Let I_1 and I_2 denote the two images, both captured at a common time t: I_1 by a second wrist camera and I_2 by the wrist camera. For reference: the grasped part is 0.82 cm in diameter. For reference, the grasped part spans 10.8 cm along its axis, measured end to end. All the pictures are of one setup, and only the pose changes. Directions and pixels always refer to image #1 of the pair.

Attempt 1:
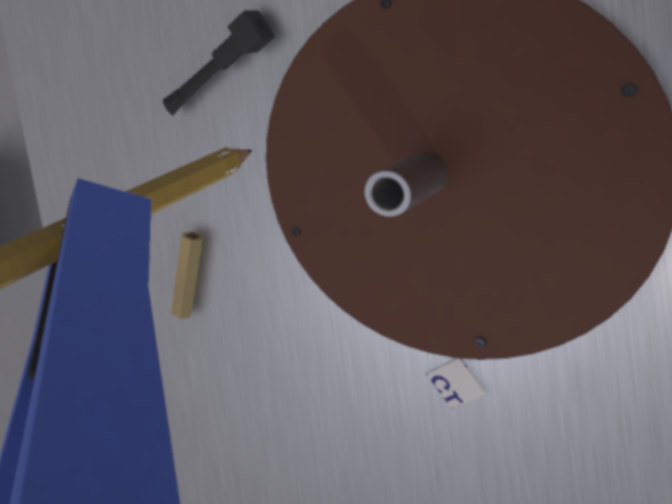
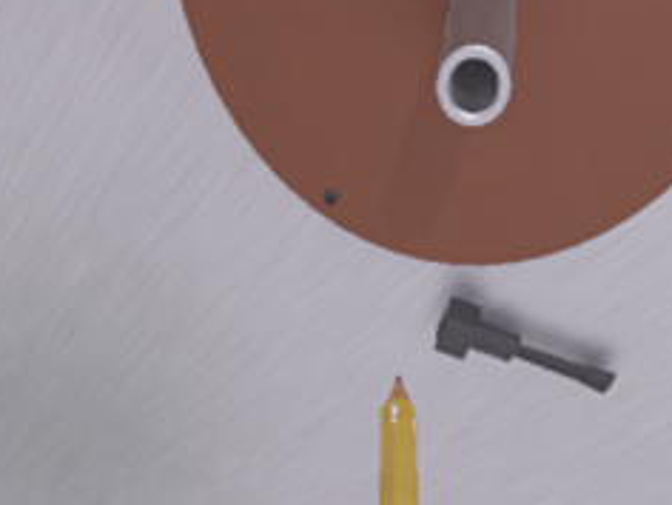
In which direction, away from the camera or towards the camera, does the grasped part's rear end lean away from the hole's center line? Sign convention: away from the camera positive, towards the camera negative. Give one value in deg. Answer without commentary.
+4
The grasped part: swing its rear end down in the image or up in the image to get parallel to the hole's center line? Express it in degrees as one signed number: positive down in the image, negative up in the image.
-5
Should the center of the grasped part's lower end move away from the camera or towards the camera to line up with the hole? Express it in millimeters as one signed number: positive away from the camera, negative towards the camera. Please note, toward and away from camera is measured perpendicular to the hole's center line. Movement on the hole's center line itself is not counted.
-3.7

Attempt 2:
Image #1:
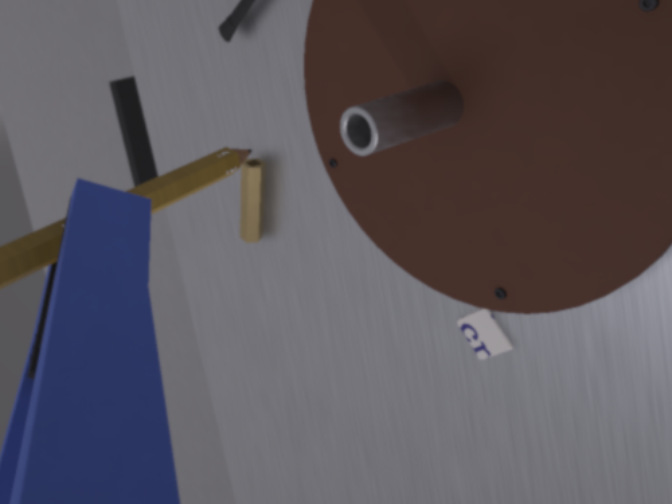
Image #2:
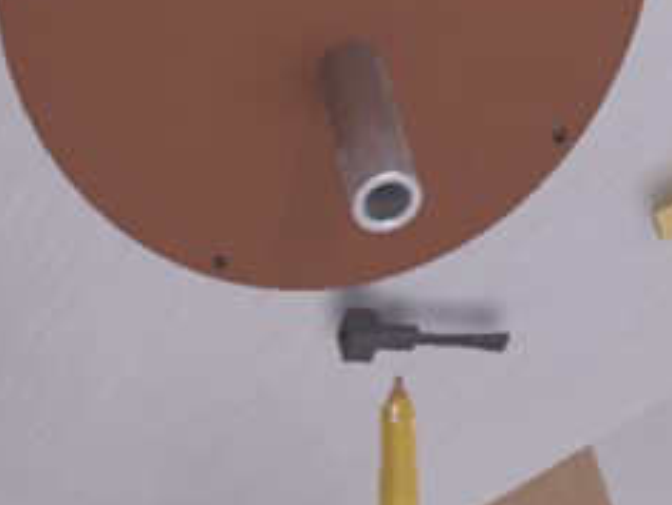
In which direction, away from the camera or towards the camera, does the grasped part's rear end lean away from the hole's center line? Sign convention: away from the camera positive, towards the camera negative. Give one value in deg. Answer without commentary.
-19
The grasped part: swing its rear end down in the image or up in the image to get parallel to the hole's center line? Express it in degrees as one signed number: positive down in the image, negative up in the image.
-5
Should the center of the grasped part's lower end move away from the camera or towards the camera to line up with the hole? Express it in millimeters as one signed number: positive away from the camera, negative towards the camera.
+6.9

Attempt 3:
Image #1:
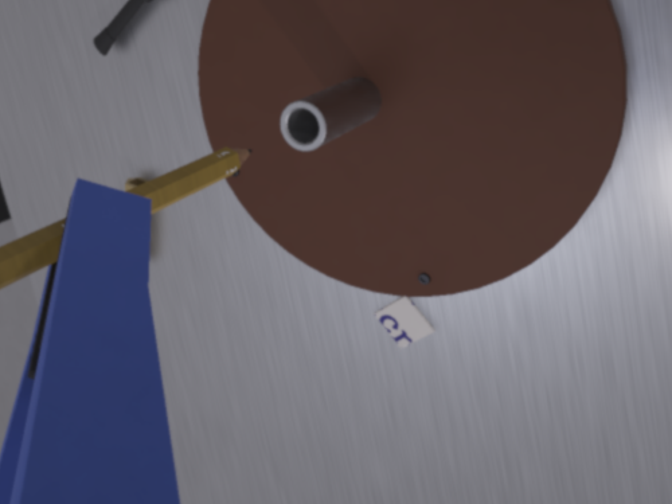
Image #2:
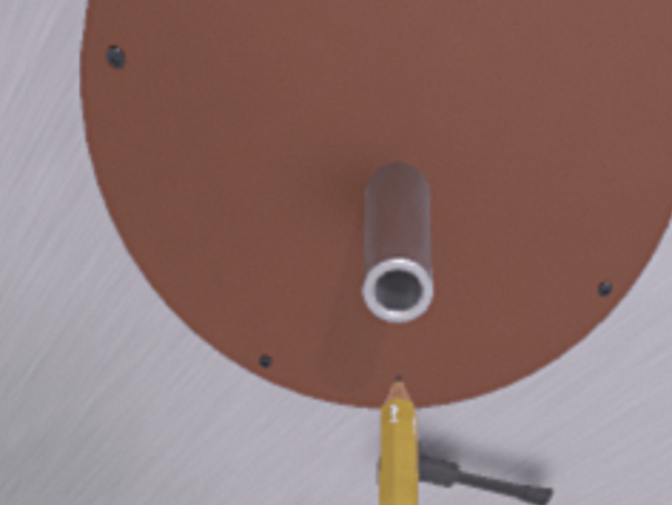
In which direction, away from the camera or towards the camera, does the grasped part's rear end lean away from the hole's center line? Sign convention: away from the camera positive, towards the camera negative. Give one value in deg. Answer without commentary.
0
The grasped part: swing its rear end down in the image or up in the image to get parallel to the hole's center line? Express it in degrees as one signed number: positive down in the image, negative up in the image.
0
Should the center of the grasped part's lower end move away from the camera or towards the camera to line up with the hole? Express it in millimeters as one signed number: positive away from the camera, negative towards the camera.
0.0

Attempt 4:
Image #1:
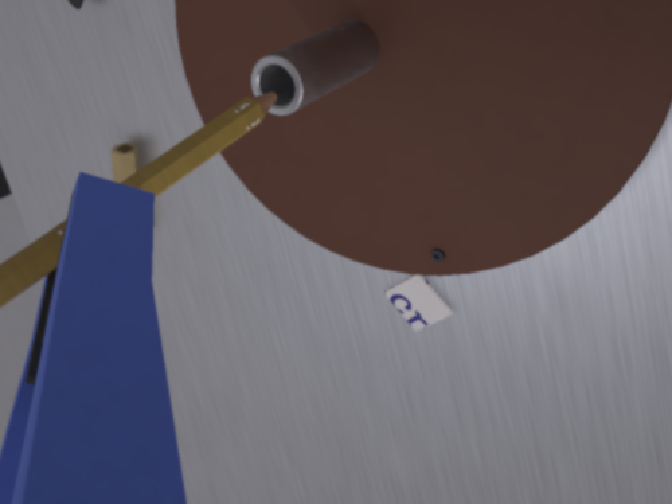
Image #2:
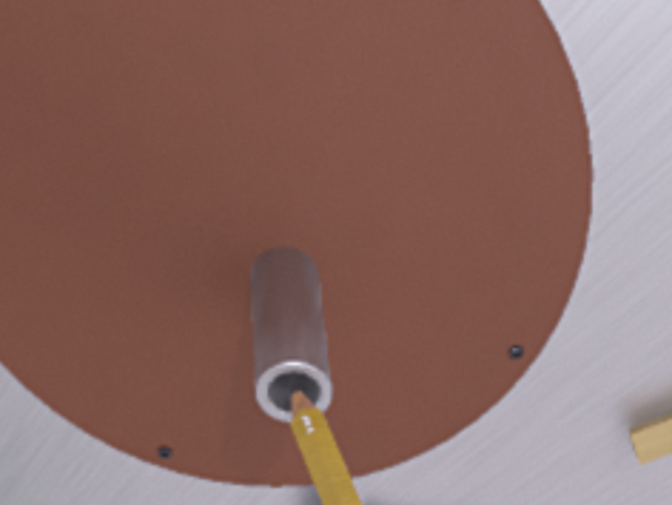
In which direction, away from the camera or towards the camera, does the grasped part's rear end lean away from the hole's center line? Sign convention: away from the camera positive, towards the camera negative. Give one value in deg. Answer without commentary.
+11
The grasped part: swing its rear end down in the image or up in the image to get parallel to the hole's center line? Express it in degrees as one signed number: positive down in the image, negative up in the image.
-7
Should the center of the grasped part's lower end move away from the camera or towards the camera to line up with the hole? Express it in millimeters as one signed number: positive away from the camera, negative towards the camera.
+0.9
